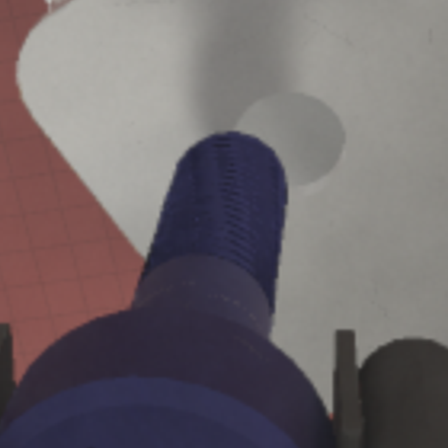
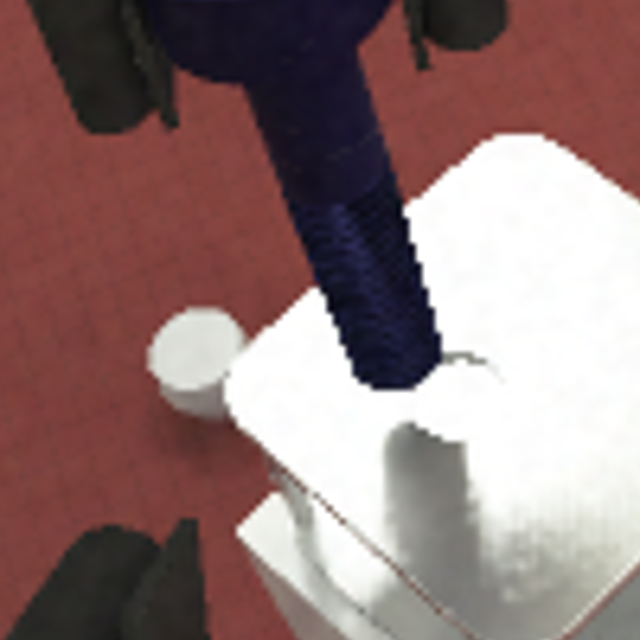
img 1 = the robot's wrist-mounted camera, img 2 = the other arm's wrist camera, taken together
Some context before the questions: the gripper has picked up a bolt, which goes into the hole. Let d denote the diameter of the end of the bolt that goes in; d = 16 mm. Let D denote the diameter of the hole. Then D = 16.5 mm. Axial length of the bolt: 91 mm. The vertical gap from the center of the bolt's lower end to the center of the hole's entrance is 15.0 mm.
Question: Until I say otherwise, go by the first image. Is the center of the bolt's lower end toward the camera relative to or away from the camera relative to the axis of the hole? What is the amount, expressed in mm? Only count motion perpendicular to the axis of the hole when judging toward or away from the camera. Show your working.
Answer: The first image: tip at (231, 185), hole at (289, 146)
The second image: tip at (396, 355), hole at (457, 393)
Let g be the gap along the axis, d the offset away from the first image's camera, and s the offset to the right in the first image
s ≈ -7.9 mm
In the first image it looks 5.4 mm out along the axis: 0.39 g + 0.92 d + 0.04 s = 5.4
In the second image it looks 8.1 mm out along the axis: 0.51 g - 0.86 d - 0.05 s = 8.1
Solving: g = 14.9 mm, d = -0.1 mm
So: Toward, 0.1 mm
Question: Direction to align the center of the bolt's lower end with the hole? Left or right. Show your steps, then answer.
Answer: Tip at (231, 185), hole at (289, 146)
Gap along the axis ≈ 15.0 mm
Pushed straight in, it lands at (234, 142)
Its miss has a component of 54.7 px left
Scale that way ≈ 6.93 px/mm
Offset = 54.7 / 6.93 = 7.9 mm
So: Right
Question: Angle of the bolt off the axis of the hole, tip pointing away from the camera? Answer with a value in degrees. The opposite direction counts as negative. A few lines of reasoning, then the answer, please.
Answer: If it were straight, the bolt would be seen about 25° from end-on
It's seen about 19° from end-on
Its tail end leans 25 - 19 = 6° toward the camera, so its tip points away from the camera
So: 6
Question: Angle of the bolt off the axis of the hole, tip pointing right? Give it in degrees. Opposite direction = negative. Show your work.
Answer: Tip at (231, 185)
50 mm back along its center line: (196, 340)
If it were straight, that would be at (213, 380)
The difference has a component of 18.5 px left
At about 9.41 px/mm, that's 18.5 / 9.41 = 2.0 mm
Its tail end leans asin(2.0 / 50) = 2° that way, so its tip points right
So: 2
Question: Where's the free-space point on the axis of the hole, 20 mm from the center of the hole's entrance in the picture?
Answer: (288, 205)
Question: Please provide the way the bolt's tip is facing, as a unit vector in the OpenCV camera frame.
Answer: [0.06, -0.44, 0.90]
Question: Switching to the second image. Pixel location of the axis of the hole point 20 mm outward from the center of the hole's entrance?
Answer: (442, 330)
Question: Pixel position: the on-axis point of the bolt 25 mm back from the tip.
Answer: (363, 255)
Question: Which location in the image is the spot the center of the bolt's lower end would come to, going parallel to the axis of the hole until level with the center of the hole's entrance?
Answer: (410, 401)
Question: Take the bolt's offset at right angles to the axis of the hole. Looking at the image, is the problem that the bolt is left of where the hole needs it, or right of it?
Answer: It's left of it.
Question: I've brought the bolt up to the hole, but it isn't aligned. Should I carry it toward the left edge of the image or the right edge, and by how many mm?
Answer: The right edge, 7.8 mm
